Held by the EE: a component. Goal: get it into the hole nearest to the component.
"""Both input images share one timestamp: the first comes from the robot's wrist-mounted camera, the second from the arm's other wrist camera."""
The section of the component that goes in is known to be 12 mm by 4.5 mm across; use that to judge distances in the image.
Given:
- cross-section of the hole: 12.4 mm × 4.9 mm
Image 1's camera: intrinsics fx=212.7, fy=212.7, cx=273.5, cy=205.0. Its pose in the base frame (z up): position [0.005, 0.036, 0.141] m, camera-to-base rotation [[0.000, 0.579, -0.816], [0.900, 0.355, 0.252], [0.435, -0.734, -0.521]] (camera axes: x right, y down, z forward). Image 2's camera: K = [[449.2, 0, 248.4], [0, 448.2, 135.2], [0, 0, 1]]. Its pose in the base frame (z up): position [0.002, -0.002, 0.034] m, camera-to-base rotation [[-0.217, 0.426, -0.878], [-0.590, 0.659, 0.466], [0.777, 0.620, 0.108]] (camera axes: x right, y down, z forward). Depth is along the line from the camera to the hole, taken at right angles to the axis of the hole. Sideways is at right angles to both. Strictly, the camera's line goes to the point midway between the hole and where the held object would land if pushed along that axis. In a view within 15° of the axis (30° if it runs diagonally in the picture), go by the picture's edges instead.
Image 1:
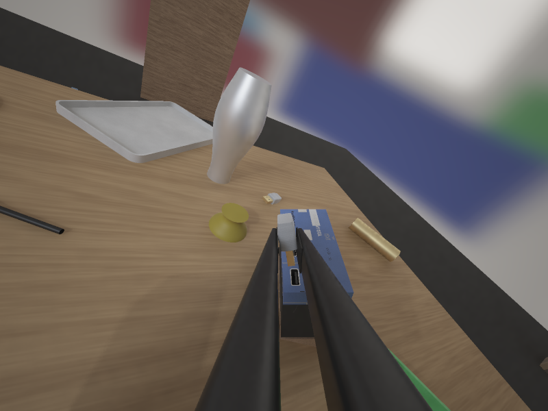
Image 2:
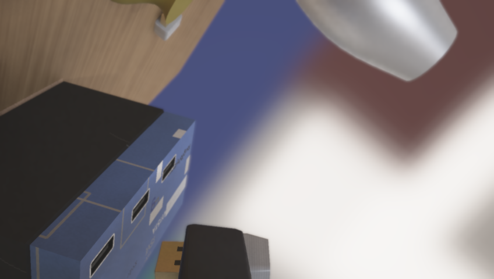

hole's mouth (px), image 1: [294, 276]
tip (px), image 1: [291, 260]
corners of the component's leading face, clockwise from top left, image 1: [287, 255], [293, 254], [295, 265], [287, 266]
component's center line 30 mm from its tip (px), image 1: [284, 218]
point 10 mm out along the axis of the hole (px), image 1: [295, 267]
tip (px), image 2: [158, 261]
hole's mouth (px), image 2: [102, 255]
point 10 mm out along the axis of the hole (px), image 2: [135, 265]
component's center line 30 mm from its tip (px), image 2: [268, 263]
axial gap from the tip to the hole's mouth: 0.016 m
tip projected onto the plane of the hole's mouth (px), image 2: [104, 244]
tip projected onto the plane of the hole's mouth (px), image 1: [289, 275]
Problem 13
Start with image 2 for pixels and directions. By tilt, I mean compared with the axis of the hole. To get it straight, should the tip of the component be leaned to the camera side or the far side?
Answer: Lean it 2.3° to the far side.
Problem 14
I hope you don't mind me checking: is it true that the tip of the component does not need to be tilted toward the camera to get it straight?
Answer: Yes
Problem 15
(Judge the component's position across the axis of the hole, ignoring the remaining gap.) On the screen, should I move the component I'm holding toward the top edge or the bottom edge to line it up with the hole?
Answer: bottom
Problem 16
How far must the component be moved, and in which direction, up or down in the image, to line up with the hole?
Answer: 3 mm down
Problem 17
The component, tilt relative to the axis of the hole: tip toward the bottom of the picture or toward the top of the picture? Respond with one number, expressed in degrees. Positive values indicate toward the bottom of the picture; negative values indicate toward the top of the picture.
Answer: 15.8
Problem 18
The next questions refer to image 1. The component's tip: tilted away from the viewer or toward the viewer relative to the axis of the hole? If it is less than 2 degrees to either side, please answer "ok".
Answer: toward
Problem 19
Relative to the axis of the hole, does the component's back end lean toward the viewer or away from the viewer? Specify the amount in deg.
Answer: away, 11.8 degrees
